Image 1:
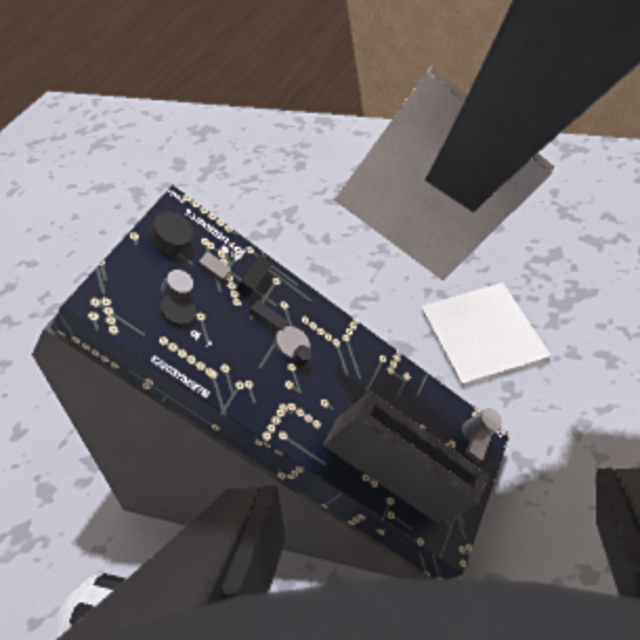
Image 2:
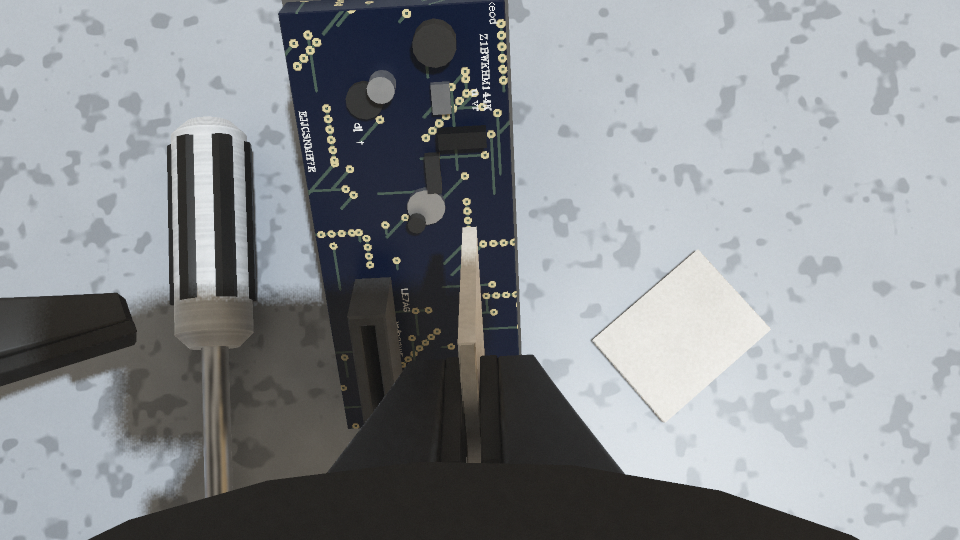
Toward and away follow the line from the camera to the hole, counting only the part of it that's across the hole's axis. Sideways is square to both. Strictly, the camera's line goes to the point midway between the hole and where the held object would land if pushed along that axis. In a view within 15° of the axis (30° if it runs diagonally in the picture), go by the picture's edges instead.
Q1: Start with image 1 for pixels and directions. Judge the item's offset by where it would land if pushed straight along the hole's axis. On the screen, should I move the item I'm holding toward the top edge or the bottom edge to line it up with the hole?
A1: bottom

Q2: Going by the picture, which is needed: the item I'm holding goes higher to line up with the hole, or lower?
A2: lower

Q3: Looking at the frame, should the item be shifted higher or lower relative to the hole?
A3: Lower
